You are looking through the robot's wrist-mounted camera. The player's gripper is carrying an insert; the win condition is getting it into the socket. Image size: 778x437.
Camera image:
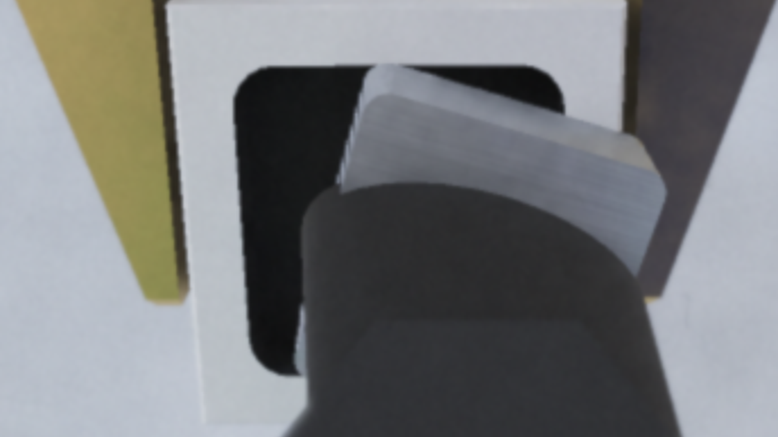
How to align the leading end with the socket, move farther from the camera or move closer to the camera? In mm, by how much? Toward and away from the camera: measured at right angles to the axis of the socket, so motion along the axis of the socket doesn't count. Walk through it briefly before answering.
Leading end at (469,232), socket at (401,227)
Gap along the axis ≈ 0.6 mm
Pushed straight in, it lands at (469,230)
Its miss has a component of 0.0 px farther from the camera
Scale that way ≈ 10.88 px/mm
Offset = 0.0 / 10.88 = 0.0 mm
=> 0.0 mm
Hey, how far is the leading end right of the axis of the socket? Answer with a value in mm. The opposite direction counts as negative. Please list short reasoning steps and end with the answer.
Leading end at (469,232), socket at (401,227)
Gap along the axis ≈ 0.6 mm
Pushed straight in, it lands at (469,230)
Its miss has a component of 67.8 px right
Scale that way ≈ 11.25 px/mm
Offset = 67.8 / 11.25 = 6.0 mm
=> 6.0
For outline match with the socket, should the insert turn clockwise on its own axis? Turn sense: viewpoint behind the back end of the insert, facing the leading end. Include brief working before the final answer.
Across its leading end, its midline runs from (339,195) to (595,268)
Matched to the socket, that would run from (334,234) to (603,230)
So it's rolled about 17° clockwise
=> No
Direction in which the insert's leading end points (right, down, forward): [-0.05, -0.45, 0.89]
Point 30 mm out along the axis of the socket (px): (390,353)
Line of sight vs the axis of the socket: 17°
